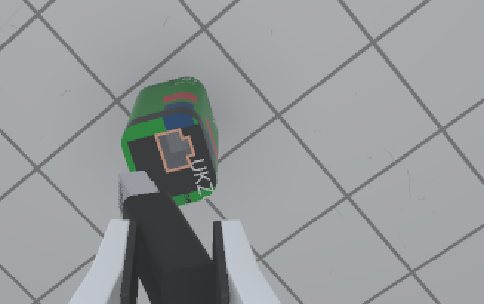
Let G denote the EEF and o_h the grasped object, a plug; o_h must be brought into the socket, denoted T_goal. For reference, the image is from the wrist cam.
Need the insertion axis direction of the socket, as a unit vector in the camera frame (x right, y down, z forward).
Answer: [0.07, -0.37, 0.93]
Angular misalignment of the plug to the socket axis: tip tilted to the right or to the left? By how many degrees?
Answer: 21 degrees left
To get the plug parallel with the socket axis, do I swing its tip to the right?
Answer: yes
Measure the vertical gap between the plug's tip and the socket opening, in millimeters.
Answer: 61.0
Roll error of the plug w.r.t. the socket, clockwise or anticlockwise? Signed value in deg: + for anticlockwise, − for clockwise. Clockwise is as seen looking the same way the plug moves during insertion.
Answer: -17
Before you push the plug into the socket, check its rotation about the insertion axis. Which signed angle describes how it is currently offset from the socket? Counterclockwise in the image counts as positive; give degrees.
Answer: -17°
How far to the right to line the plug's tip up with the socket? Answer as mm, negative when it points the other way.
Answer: 8.9
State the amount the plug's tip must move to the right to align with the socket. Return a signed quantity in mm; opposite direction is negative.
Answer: 8.9
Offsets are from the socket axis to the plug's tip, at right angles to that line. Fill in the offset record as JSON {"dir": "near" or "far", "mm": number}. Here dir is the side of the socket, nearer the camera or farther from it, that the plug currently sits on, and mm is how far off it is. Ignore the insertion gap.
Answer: {"dir": "near", "mm": 10.5}
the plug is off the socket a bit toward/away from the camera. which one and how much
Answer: toward, 10.5 mm
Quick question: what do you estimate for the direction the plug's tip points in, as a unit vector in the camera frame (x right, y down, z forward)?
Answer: [-0.29, -0.41, 0.87]
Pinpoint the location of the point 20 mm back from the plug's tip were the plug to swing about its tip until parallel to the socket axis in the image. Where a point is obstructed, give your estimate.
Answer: (121, 227)
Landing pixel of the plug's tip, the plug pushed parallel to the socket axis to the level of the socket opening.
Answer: (153, 115)
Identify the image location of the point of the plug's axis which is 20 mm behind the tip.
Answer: (152, 230)
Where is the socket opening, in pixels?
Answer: (173, 150)
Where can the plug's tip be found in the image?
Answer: (131, 192)
